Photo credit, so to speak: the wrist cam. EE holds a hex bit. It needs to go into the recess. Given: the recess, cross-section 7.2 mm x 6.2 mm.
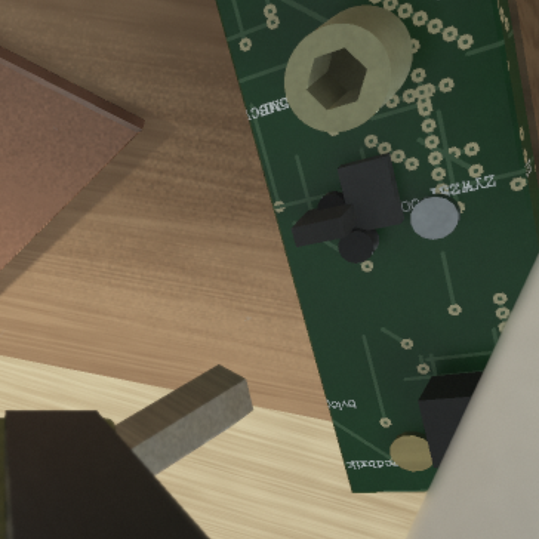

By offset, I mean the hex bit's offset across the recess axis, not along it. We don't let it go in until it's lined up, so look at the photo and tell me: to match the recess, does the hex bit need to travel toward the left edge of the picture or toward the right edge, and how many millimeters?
Toward the left edge, 8.1 mm
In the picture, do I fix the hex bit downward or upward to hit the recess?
Fix it upward in the picture.
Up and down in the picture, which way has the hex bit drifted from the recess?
Down
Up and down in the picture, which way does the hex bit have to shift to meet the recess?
Up
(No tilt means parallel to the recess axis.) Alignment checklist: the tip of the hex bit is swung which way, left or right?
right
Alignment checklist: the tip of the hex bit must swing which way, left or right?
left
